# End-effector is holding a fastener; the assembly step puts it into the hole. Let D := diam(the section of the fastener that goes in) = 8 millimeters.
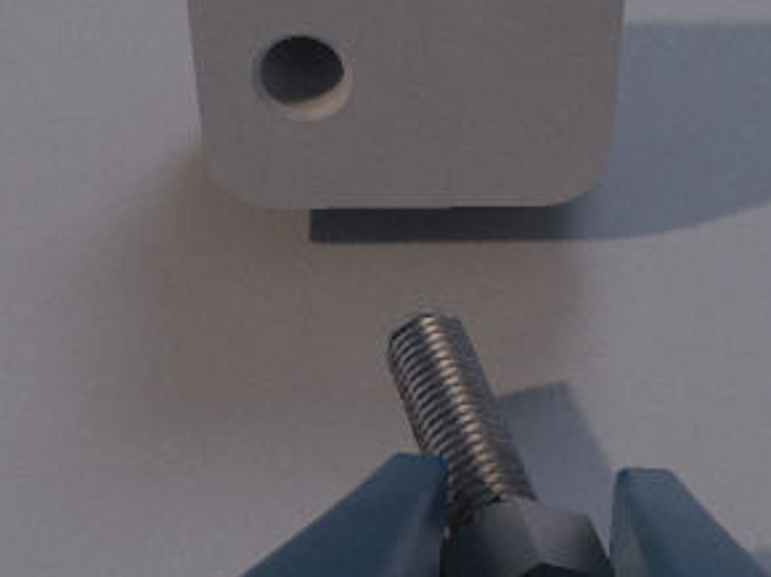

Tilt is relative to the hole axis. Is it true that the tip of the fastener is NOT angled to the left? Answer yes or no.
no
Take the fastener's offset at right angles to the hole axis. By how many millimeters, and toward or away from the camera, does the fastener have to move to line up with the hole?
12 mm toward the camera.
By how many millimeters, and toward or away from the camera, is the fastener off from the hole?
12 mm away from the camera.
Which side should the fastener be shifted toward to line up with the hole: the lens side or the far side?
the lens side
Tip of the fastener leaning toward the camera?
No
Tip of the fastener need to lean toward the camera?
Yes
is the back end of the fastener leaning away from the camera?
no
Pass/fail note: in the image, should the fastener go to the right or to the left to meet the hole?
To the left
